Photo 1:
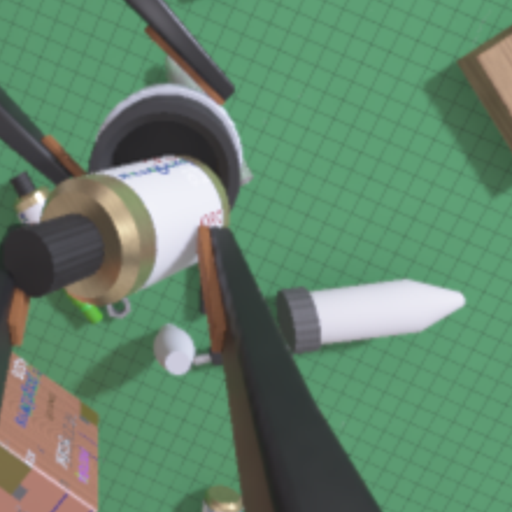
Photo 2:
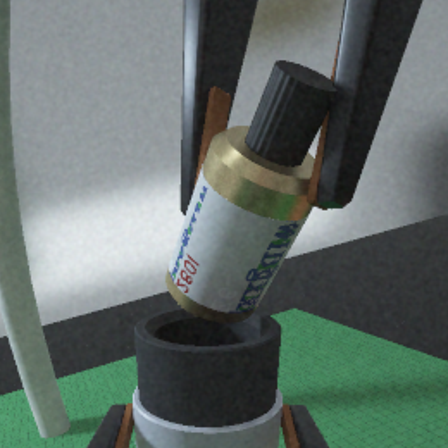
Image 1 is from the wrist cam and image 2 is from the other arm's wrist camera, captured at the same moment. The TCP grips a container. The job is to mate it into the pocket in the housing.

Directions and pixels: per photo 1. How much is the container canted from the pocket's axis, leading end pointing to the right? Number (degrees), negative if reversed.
+30
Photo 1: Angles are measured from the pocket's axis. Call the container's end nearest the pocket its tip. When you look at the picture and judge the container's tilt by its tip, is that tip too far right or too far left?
The tip is too far right.
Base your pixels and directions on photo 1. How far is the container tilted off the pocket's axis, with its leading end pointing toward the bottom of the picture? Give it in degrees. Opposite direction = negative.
+1
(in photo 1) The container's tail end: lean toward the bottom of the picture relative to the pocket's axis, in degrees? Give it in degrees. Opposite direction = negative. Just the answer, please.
-1
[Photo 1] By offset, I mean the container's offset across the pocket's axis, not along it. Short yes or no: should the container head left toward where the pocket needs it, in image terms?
Yes
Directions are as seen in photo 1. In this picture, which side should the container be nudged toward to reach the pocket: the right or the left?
It should be nudged toward the left.
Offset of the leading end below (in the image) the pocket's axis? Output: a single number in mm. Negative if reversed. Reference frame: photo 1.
+5
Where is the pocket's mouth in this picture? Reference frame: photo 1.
(162, 177)
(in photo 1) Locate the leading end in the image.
(184, 207)
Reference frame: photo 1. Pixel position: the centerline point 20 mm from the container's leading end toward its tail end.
(128, 227)
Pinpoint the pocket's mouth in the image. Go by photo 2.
(206, 324)
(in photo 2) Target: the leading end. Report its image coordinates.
(208, 295)
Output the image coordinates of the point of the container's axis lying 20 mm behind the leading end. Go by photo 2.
(242, 220)
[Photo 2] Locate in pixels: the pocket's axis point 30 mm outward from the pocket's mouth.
(208, 178)
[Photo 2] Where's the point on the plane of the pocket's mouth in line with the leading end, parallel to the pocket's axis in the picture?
(208, 315)
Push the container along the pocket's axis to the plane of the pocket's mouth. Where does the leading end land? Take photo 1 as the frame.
(184, 201)
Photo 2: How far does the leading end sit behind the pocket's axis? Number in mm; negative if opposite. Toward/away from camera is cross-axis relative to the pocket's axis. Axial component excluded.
+7
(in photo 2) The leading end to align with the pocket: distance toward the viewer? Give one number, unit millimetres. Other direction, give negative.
+7
